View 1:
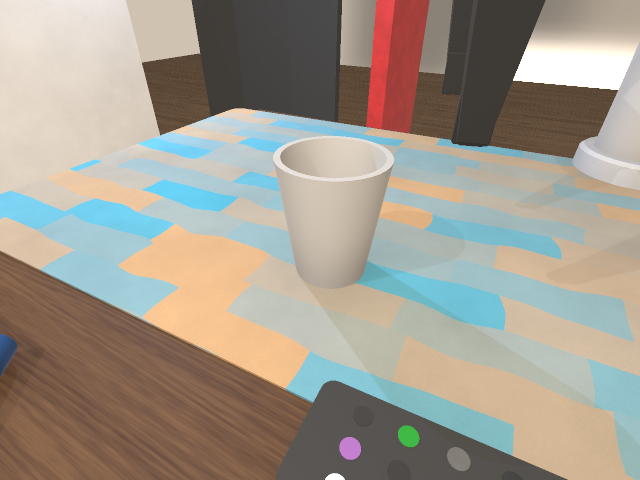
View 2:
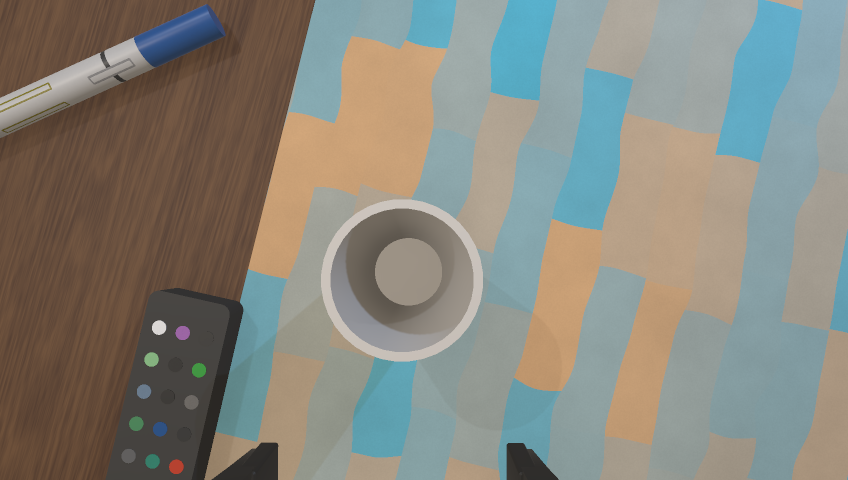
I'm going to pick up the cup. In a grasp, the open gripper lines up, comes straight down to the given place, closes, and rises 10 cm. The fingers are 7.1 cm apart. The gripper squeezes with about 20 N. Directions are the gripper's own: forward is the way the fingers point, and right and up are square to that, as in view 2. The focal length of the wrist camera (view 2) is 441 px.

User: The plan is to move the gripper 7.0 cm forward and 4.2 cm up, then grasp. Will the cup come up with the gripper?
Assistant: Yes.

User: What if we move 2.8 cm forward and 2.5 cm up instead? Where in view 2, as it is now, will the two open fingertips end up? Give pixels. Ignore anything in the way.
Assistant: (304, 358) and (492, 358)

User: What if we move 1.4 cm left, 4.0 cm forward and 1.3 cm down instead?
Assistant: (276, 447) and (452, 447)

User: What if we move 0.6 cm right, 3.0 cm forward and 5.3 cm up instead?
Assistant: (320, 283) and (505, 283)

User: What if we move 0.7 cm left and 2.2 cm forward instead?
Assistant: (280, 432) and (476, 433)
